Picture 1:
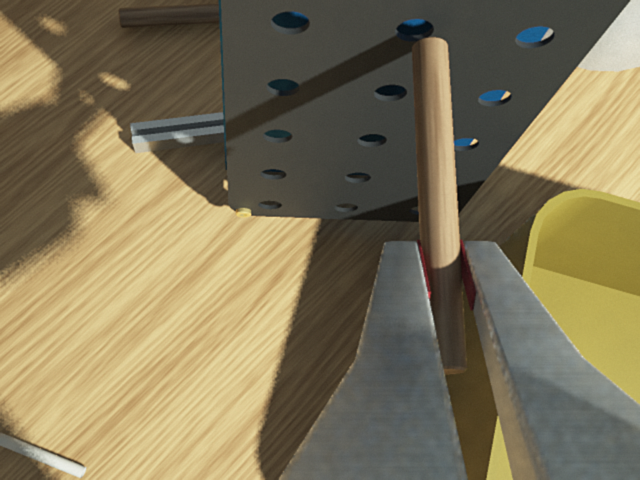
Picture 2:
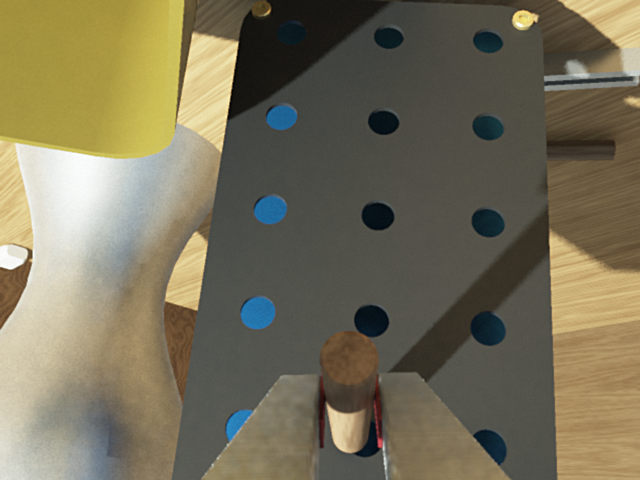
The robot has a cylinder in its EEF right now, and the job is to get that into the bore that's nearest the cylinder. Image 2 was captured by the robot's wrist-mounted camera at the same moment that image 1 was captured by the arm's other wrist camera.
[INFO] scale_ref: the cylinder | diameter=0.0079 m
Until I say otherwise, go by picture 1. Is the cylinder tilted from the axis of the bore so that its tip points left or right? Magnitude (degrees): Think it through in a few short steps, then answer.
Tip at (429, 45)
50 mm back along its center line: (440, 261)
If it were straight, that would be at (441, 261)
The difference has a component of 0.7 px left
At about 5.03 px/mm, that's 0.7 / 5.03 = 0.1 mm
Its back end leans asin(0.1 / 50) = 0° that way
Final answer: 0°

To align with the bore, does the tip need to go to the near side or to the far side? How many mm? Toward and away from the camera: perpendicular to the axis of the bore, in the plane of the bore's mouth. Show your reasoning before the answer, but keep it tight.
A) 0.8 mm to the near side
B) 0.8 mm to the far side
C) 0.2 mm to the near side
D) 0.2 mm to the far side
Tip at (429, 45), bore at (414, 30)
Gap along the axis ≈ 3.8 mm
Pushed straight in, it lands at (428, 31)
Its miss has a component of 2.0 px to the far side
Scale that way ≈ 2.58 px/mm
Offset = 2.0 / 2.58 = 0.8 mm
Final answer: A

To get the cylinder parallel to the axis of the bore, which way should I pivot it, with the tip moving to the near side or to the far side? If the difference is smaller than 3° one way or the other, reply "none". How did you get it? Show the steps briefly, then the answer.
If it were straight, the cylinder would be seen about 57° from end-on
It's seen about 57° from end-on
Its back end leans 57 - 57 = 0°
Final answer: none
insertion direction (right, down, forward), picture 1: [0.00, -0.95, 0.31]
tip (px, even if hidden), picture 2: (350, 434)
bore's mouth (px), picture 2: (364, 437)
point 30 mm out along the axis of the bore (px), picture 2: (366, 416)
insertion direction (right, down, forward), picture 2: [0.05, 0.38, 0.92]
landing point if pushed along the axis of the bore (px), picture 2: (350, 437)

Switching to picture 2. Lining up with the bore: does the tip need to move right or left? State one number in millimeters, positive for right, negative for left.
3.2
